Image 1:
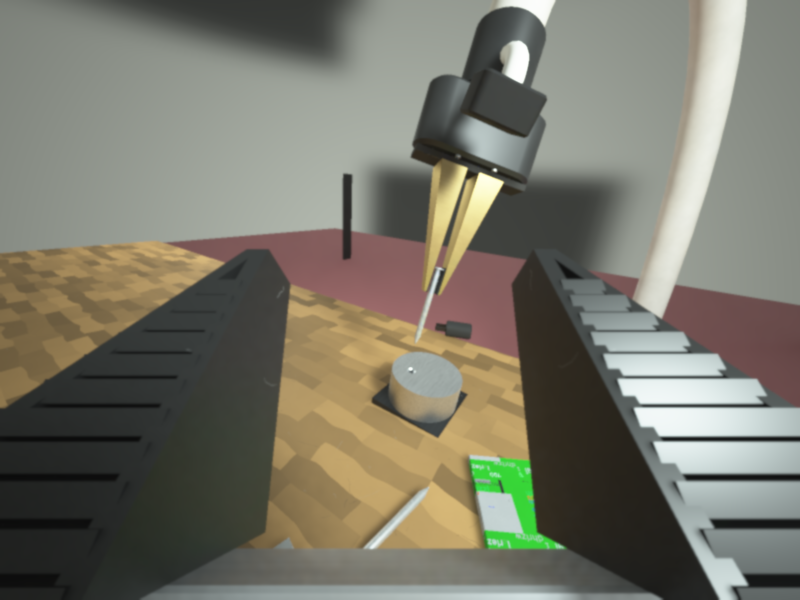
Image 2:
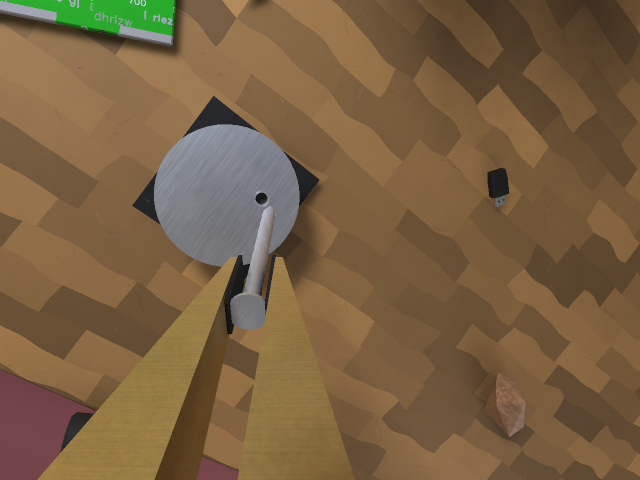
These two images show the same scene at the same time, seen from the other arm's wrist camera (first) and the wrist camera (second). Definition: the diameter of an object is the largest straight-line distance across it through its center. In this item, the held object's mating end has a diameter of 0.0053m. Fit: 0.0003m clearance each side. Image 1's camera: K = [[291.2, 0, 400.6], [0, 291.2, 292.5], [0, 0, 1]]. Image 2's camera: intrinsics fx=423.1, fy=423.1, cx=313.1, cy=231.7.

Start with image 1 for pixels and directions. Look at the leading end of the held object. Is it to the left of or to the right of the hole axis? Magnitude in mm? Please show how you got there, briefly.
Tip at x=414, y=343, hole at x=411, y=370
Gap along the axis ≈ 30.8 mm
Pushed straight in, it lands at x=409, y=370
Its miss has a component of 1.6 px to the left
Scale that way ≈ 1.02 px/mm
Offset = 1.6 / 1.02 = 1.6 mm
Answer: left, 1.6 mm
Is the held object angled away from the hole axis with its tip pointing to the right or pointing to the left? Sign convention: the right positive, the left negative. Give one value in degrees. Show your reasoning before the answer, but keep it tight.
Tip at x=414, y=343
50 mm back along its center line: x=430, y=293
If it were straight, that would be at x=424, y=295
The difference has a component of 5.9 px to the right
At about 1.11 px/mm, that's 5.9 / 1.11 = 5.3 mm
Its rear end leans asin(5.3 / 50) = 6° that way, so its tip points to the left
Answer: -6
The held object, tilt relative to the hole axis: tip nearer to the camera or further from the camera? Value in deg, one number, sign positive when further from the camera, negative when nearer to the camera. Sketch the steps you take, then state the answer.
If it were straight, the held object would be seen about 59° from end-on
It's seen about 76° from end-on
Its rear end leans 76 - 59 = 17° further from the camera, so its tip points nearer to the camera
Answer: -17
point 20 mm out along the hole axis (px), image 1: x=414, y=353
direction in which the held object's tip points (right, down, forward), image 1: [-0.29, 0.95, 0.09]
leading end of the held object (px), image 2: x=270, y=206
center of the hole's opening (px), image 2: x=261, y=198
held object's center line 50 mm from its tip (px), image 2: x=258, y=265
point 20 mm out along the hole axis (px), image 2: x=264, y=203
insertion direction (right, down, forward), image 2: [-0.19, -0.18, 0.96]
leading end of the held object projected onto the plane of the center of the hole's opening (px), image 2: x=264, y=199
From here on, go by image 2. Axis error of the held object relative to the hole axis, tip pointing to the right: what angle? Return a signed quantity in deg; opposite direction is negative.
10
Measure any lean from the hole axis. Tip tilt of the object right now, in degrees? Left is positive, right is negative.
-10°
